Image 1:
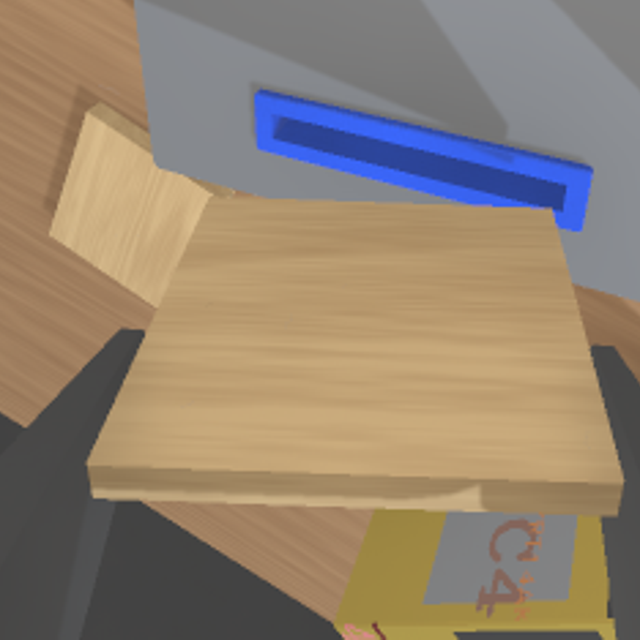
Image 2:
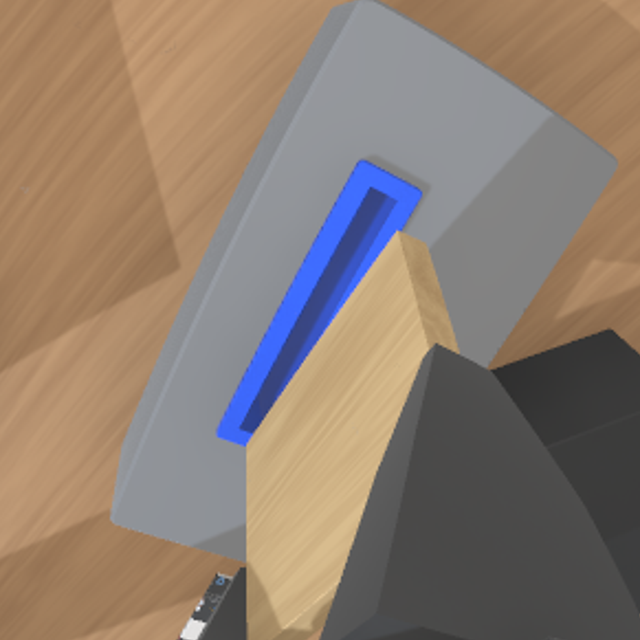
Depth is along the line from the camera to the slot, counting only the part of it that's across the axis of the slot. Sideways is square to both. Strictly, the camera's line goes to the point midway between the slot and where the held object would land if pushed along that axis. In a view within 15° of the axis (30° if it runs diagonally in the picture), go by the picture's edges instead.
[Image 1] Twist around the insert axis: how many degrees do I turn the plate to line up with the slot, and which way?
2°, clockwise

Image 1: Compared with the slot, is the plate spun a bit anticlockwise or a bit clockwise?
anticlockwise

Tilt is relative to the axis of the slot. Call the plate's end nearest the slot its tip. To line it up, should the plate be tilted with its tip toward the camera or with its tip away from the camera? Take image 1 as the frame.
Tilt it 10° with its tip toward the camera.

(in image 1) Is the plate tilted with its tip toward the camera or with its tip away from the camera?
It's tilted 10° with its tip away from the camera.

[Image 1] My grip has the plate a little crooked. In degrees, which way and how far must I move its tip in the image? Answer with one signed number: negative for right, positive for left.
-15°

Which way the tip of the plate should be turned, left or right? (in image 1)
It should be turned to the right.

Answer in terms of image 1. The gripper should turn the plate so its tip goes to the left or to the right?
So the tip goes to the right.
